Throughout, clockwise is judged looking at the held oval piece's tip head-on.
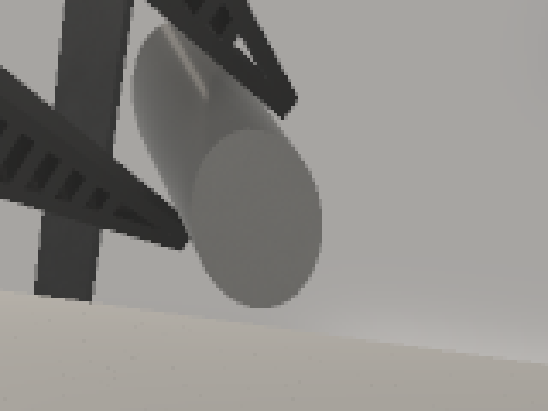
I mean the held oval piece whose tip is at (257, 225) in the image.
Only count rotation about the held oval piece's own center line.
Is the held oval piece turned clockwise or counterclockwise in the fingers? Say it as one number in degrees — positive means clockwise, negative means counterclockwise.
22.9
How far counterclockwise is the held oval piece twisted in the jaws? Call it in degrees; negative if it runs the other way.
-22.9
